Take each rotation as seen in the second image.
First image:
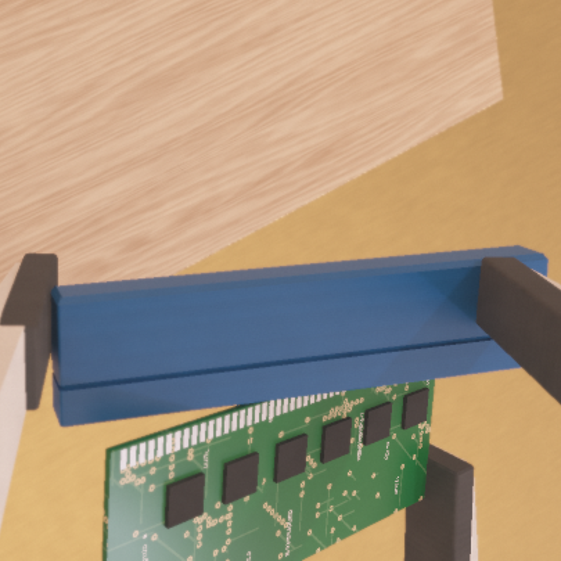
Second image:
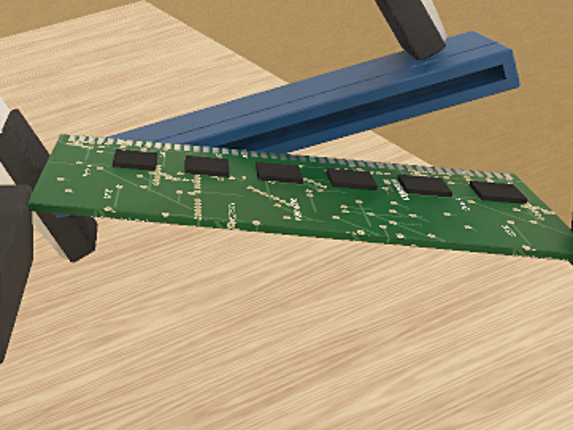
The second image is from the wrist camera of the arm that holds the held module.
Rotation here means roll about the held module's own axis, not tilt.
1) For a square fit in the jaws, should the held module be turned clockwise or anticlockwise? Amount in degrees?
4° anticlockwise
